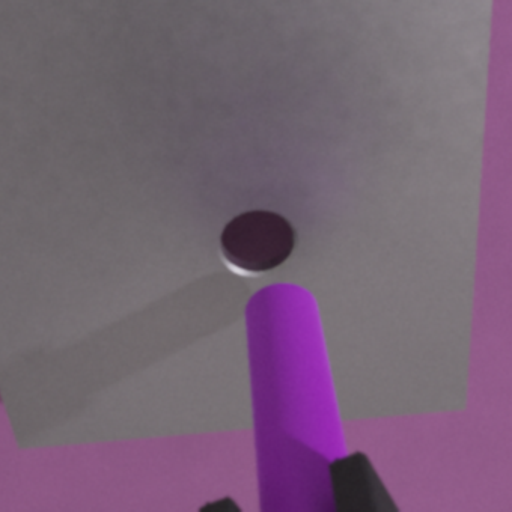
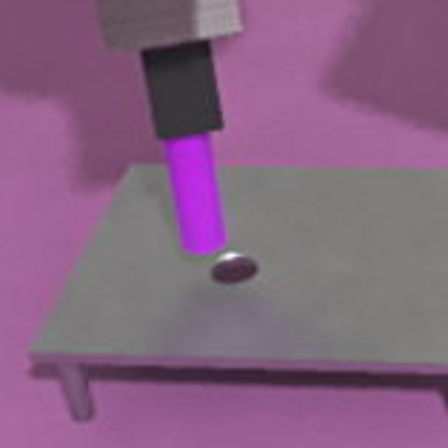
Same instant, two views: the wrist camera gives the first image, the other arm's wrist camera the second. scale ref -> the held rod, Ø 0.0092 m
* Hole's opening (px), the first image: [257, 244]
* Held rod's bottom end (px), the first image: [281, 312]
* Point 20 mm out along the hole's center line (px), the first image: [269, 350]
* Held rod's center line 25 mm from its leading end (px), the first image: [304, 480]
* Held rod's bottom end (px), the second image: [204, 240]
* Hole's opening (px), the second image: [234, 268]
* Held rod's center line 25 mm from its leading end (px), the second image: [186, 136]
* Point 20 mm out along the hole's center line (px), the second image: [220, 188]
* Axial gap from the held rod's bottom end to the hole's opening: 0.0085 m
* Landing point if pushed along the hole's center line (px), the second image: [210, 273]
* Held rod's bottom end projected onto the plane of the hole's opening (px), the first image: [275, 270]
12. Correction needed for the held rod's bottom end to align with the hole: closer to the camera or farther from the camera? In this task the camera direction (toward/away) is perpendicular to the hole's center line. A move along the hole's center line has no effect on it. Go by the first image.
Closer
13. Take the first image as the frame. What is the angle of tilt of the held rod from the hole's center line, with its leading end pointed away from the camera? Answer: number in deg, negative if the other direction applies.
0.4
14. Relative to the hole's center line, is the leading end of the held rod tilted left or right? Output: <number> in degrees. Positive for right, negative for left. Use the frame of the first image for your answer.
0.1
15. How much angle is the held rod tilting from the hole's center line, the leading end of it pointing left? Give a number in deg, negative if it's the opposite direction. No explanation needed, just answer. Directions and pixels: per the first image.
-0.1
